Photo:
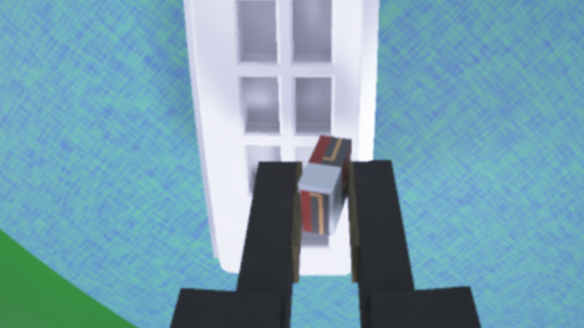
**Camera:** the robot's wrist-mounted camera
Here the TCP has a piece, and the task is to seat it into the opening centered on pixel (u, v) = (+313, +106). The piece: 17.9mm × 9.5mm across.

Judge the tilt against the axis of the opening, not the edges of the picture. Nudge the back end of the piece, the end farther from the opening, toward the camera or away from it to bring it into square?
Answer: Toward the camera
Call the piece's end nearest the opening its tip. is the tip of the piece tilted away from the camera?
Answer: no
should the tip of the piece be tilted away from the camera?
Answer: yes
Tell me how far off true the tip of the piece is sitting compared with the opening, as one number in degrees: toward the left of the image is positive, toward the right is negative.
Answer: -15°
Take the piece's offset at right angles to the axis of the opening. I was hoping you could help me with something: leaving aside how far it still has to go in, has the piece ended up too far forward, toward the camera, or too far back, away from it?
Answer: back
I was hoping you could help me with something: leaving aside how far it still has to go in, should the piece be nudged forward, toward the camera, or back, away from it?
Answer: forward
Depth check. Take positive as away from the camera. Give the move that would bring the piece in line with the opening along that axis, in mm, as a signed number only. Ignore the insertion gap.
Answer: -11.6
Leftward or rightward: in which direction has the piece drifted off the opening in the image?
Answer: Rightward
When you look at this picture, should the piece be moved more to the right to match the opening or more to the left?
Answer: left
